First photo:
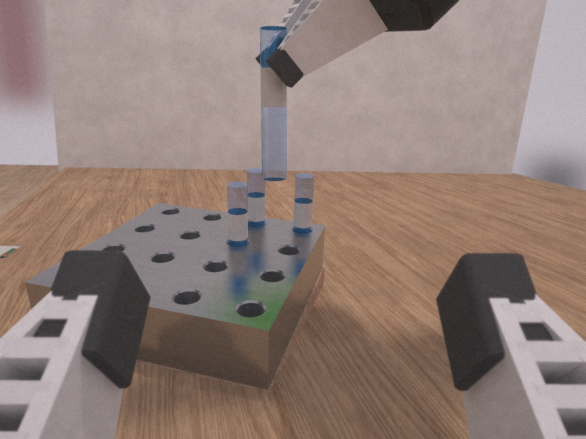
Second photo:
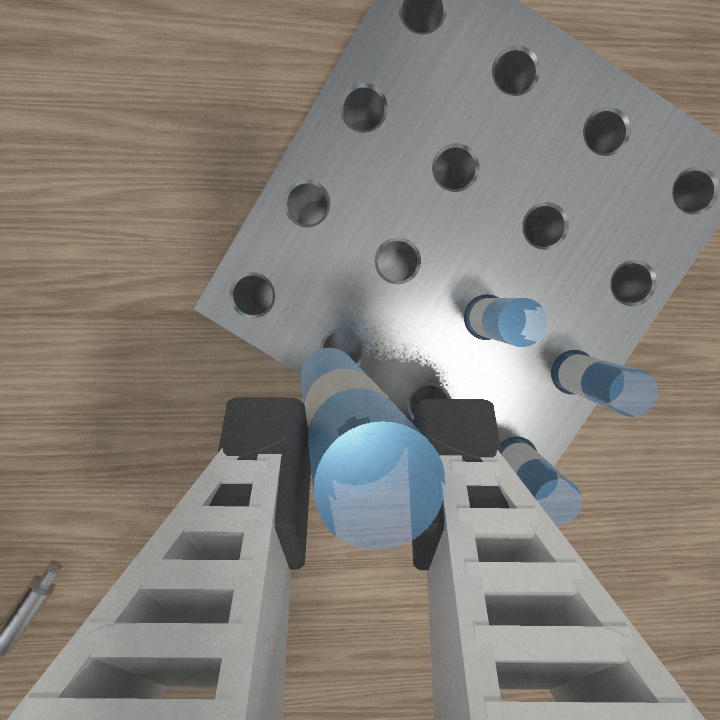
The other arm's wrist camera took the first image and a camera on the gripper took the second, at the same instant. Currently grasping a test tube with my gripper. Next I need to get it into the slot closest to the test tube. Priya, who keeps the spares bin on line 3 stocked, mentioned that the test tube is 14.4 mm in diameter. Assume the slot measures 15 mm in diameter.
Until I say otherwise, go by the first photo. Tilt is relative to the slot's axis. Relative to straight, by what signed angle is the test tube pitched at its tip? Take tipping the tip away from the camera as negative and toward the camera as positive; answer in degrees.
+7.2°
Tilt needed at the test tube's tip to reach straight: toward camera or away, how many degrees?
Away, 7.2°
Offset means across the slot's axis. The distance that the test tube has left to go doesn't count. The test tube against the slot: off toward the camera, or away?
toward the camera
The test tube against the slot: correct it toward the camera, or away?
away
